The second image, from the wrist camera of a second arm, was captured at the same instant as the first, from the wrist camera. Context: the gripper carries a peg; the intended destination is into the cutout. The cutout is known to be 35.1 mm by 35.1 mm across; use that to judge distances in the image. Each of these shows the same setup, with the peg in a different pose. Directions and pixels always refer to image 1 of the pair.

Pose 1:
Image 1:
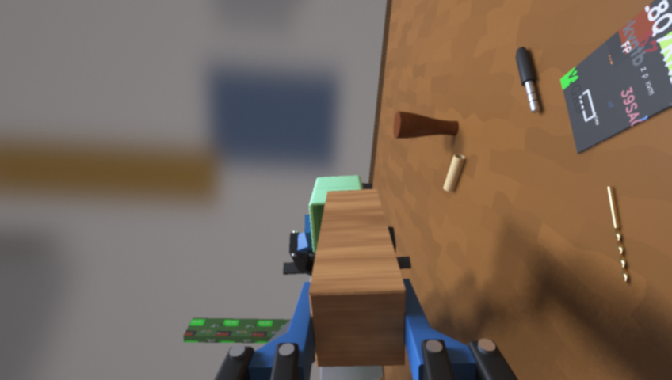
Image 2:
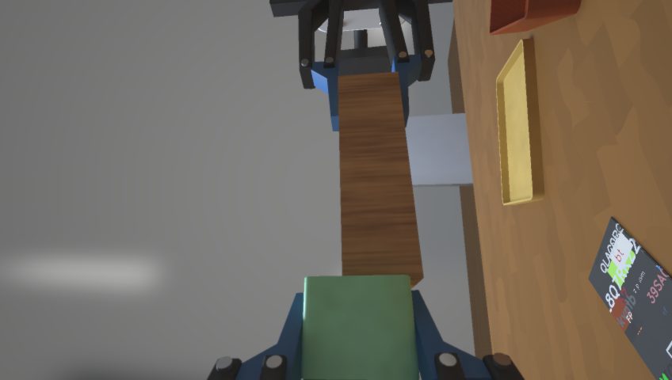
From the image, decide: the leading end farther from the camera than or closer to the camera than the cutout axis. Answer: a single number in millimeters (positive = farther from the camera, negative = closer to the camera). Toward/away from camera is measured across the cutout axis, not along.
-11.8
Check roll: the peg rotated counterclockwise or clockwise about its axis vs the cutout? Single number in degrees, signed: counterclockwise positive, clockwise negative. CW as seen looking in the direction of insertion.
0.0
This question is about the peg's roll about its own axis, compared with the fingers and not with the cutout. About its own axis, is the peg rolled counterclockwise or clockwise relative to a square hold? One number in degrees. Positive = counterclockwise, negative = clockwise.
0.0
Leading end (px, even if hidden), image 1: x=352, y=212

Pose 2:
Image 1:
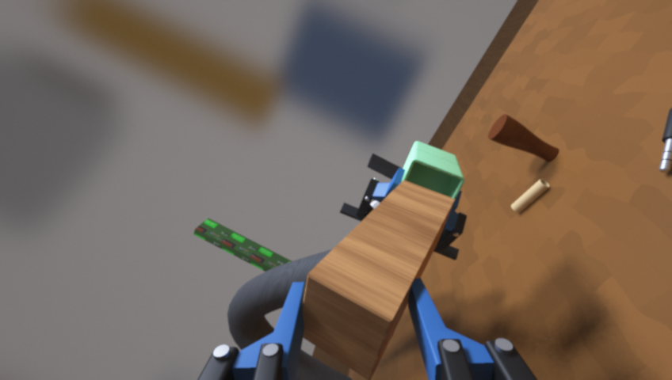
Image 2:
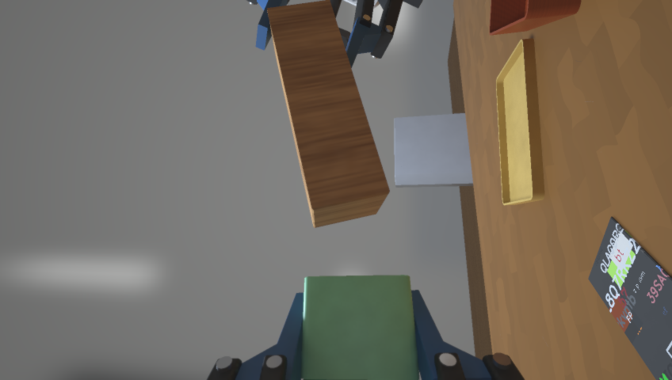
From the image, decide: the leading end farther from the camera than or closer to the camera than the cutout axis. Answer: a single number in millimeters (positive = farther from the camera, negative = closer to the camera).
2.0
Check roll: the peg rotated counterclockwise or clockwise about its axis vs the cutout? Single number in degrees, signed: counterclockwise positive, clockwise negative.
6.6
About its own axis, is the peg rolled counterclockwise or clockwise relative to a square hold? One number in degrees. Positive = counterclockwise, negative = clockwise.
-15.1
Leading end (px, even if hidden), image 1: x=421, y=211

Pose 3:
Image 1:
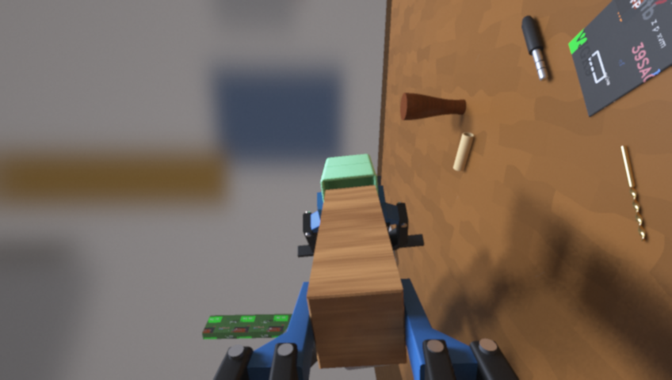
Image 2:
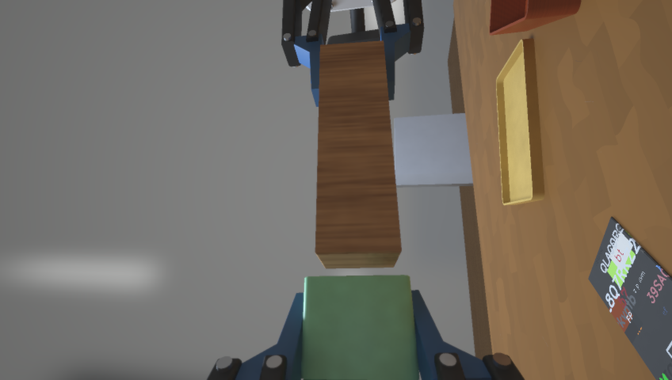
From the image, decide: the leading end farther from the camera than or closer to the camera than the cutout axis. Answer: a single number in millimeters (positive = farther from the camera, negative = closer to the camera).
2.0
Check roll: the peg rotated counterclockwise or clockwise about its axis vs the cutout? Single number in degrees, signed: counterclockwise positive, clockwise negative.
0.1
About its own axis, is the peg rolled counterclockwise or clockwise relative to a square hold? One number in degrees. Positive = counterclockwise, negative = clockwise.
3.1
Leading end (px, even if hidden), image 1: x=352, y=210

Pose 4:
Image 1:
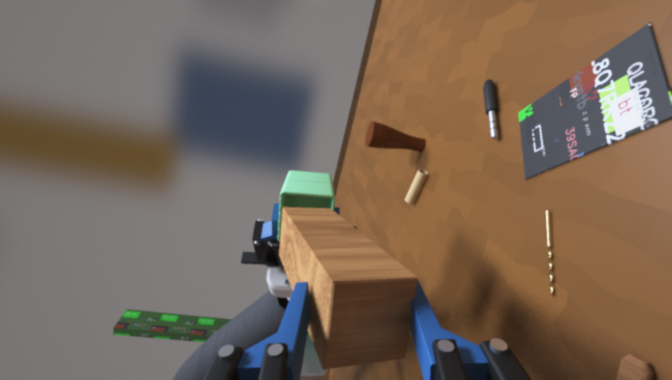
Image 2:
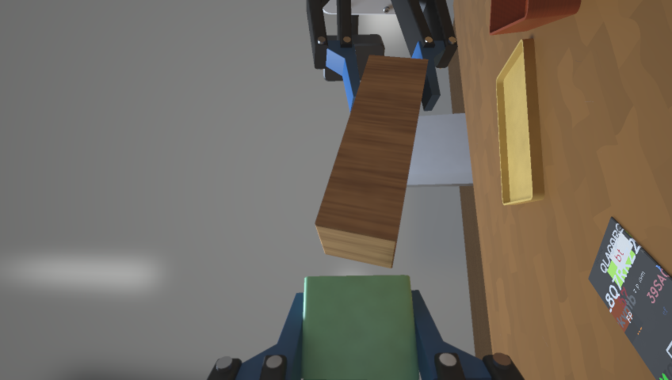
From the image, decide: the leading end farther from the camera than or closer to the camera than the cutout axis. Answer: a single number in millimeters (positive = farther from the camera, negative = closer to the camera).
3.0
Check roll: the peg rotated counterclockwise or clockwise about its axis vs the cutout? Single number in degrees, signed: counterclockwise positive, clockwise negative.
-1.6
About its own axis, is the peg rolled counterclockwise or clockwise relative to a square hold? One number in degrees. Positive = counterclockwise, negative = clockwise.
-9.6
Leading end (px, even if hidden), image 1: x=304, y=231

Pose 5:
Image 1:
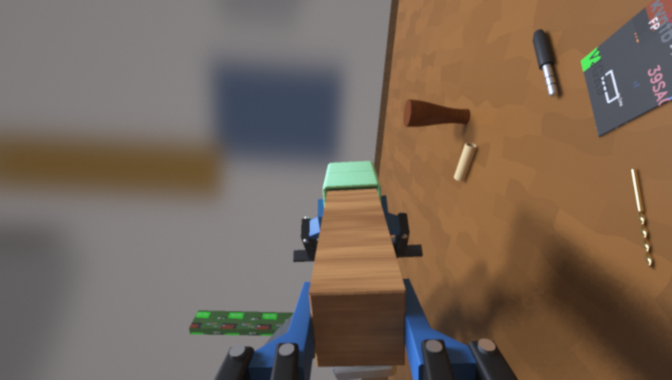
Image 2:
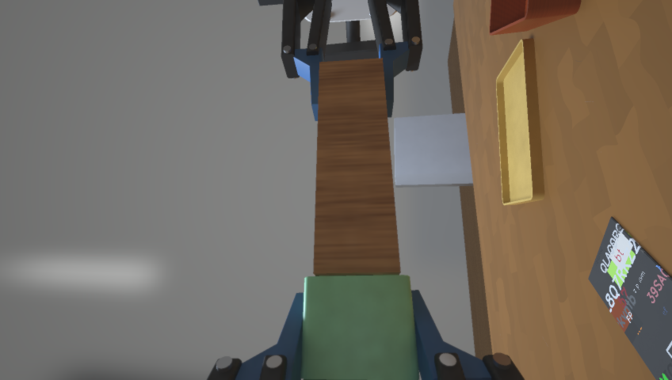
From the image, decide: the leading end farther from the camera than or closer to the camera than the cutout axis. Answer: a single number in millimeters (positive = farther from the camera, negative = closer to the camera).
0.0
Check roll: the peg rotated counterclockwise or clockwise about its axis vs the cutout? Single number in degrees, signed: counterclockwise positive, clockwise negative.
0.0
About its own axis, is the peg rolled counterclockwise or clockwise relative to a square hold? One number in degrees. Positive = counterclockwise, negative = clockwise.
0.0
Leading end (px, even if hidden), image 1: x=352, y=212
